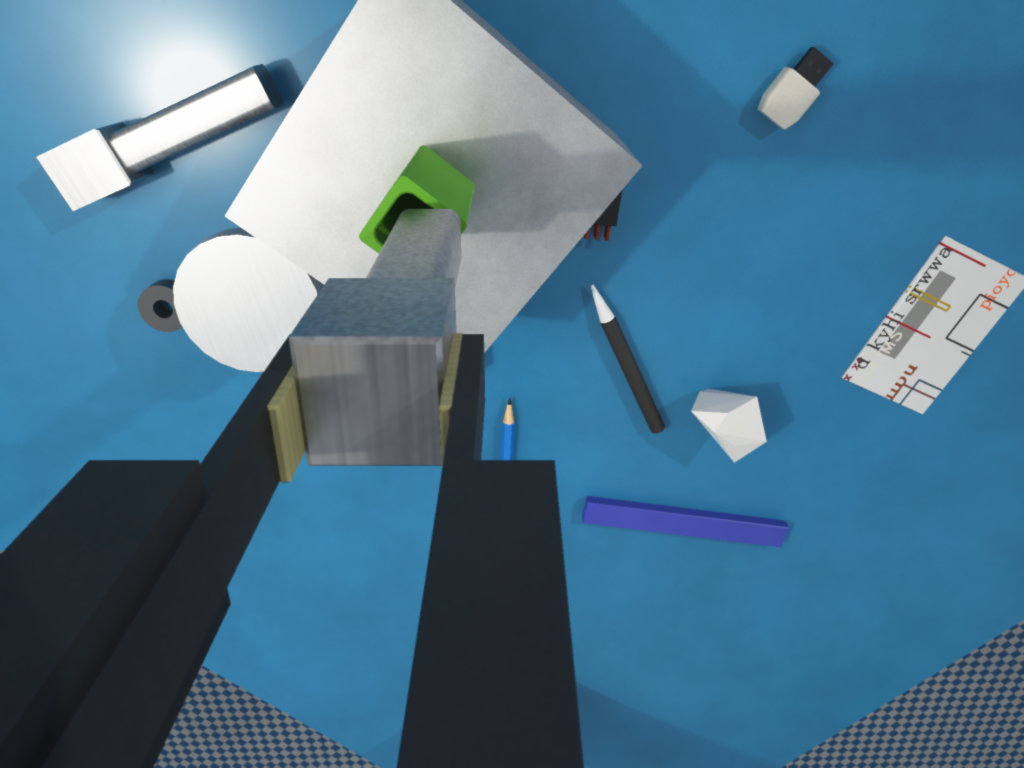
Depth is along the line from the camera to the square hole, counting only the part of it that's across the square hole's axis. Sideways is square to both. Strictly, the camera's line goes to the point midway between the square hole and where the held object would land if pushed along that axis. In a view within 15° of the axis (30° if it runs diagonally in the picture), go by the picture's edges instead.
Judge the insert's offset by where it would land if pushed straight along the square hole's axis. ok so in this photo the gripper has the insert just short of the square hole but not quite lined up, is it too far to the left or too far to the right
too far to the right

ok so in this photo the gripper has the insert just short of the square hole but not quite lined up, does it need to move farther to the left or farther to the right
farther to the left

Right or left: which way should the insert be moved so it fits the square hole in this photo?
left
